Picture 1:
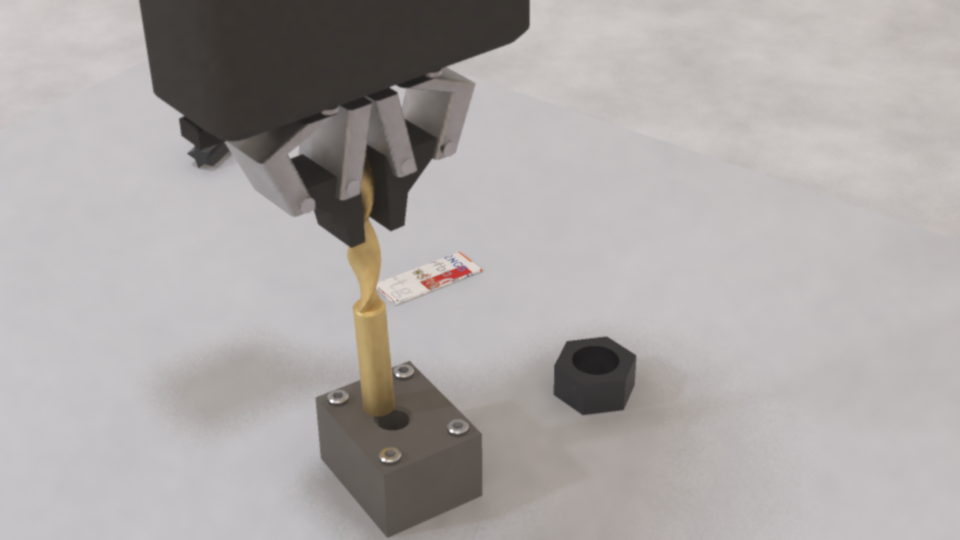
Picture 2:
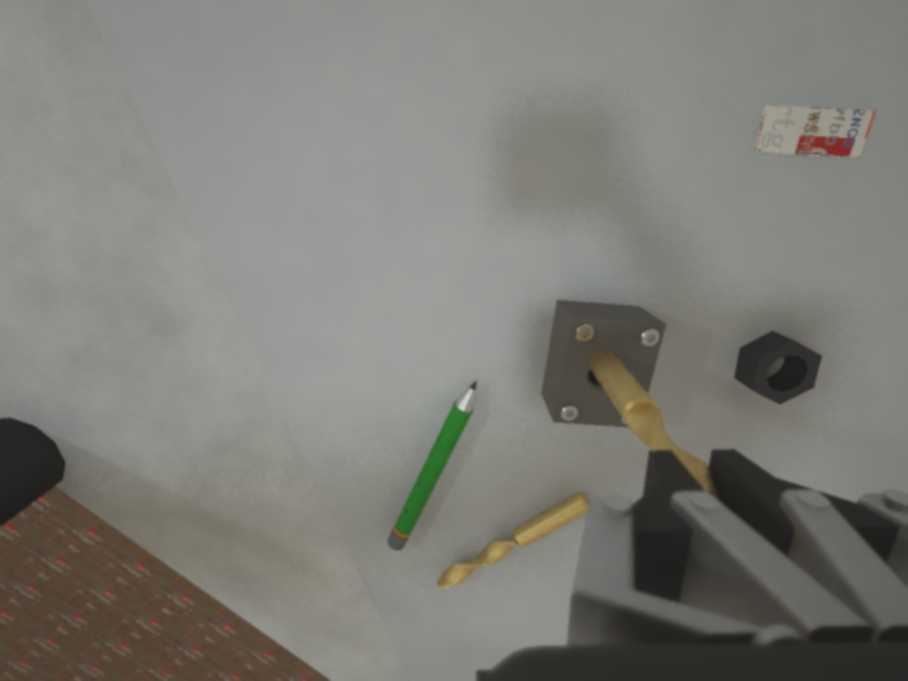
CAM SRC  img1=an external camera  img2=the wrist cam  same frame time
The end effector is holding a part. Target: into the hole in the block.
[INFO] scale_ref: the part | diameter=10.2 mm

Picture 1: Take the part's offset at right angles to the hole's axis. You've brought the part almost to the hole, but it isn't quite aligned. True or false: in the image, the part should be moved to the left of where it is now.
False
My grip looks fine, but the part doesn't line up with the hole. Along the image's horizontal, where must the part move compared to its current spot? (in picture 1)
To the right of it.
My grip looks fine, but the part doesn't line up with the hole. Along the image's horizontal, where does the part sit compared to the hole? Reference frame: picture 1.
To the left of it.
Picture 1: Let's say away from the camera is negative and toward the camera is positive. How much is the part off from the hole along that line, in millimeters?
-4.8 mm
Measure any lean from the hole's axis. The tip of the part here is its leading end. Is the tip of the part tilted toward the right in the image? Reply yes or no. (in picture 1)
yes
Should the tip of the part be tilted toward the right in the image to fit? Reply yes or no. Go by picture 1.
no
